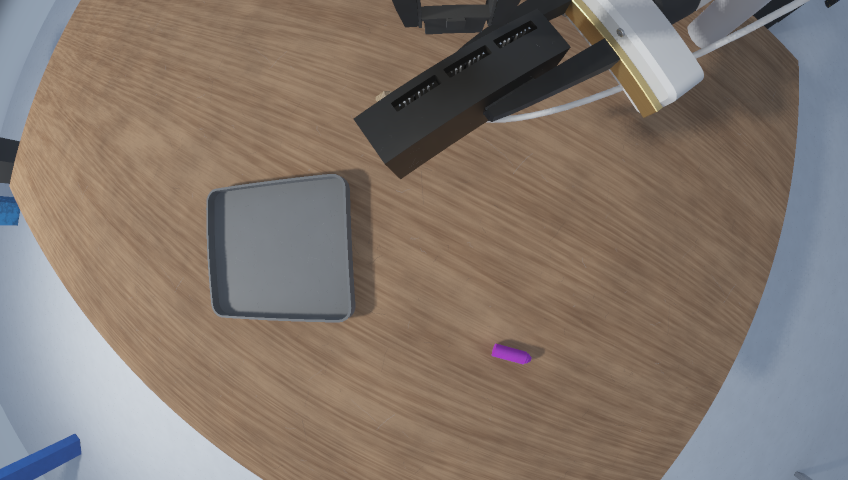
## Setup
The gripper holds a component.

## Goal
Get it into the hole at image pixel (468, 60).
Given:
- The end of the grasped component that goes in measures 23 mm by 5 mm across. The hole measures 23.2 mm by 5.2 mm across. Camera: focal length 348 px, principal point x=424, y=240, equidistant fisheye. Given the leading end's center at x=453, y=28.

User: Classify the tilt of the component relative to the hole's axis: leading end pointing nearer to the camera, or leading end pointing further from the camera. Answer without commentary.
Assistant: Further

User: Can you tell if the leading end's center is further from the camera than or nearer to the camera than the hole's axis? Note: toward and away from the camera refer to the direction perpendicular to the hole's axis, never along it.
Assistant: Further

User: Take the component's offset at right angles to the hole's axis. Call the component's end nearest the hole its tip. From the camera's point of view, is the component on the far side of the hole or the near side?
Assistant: The far side

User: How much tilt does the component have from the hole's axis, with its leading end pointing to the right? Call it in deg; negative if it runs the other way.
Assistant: -2

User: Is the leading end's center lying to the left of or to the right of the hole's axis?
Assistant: Left

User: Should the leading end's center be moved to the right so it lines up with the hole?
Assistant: Yes

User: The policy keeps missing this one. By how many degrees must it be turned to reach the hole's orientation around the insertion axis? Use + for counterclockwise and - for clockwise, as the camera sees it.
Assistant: 31°

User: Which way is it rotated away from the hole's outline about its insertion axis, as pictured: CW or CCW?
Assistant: CW
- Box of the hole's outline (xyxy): [442, 44, 492, 78]
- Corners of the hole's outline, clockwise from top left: x=442, y=69, x=485, y=44, x=492, y=53, x=449, y=78
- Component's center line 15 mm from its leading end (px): x=455, y=14
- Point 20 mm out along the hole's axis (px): x=471, y=39
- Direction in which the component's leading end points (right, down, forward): [0.03, -0.25, 0.97]
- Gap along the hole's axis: 14.6 mm
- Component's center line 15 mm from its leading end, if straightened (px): x=454, y=8
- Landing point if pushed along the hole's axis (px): x=452, y=44
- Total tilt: 11 deg
